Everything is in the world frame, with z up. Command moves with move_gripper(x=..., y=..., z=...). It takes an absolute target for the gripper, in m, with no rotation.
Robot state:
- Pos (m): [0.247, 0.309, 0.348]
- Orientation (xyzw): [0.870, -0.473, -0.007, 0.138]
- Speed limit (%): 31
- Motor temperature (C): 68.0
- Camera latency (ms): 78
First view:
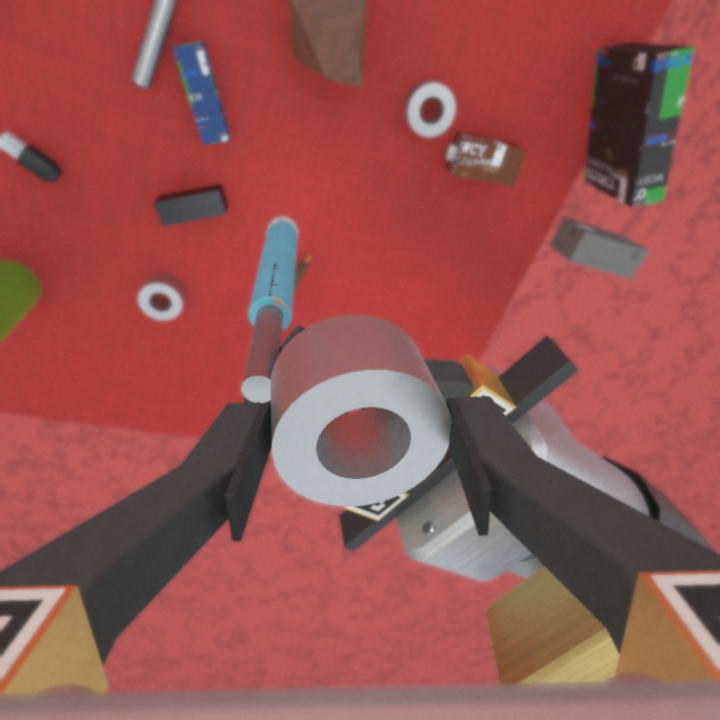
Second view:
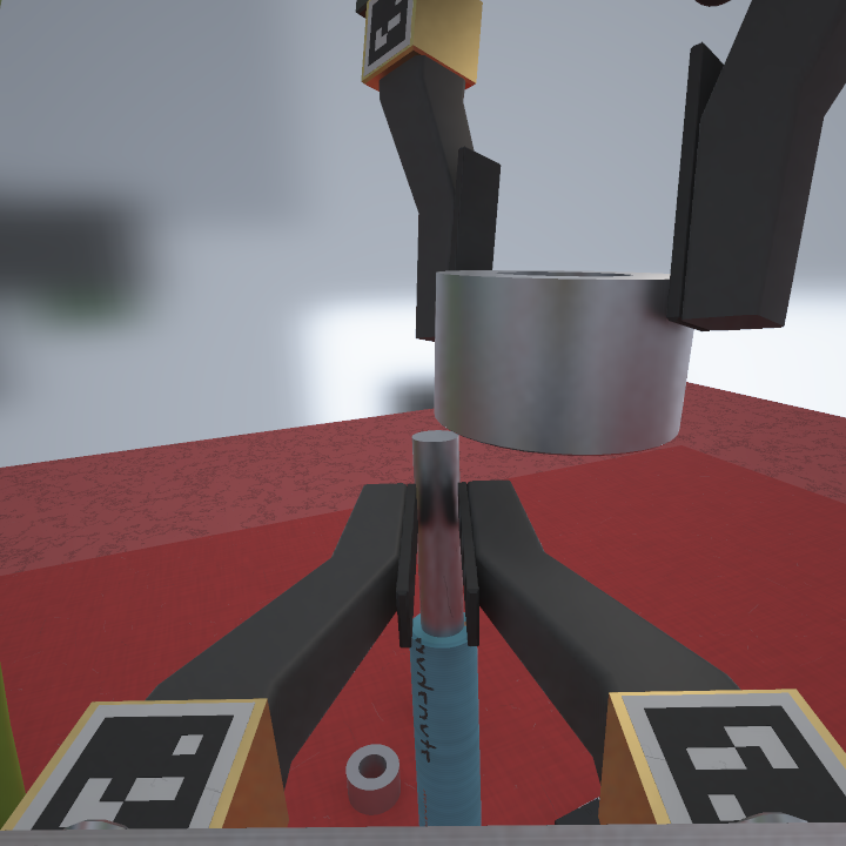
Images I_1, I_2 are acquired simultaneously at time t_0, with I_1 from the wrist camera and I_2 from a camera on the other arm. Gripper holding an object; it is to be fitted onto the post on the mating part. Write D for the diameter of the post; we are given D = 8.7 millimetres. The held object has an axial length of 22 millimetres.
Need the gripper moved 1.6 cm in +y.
move_gripper(x=0.247, y=0.325, z=0.348)
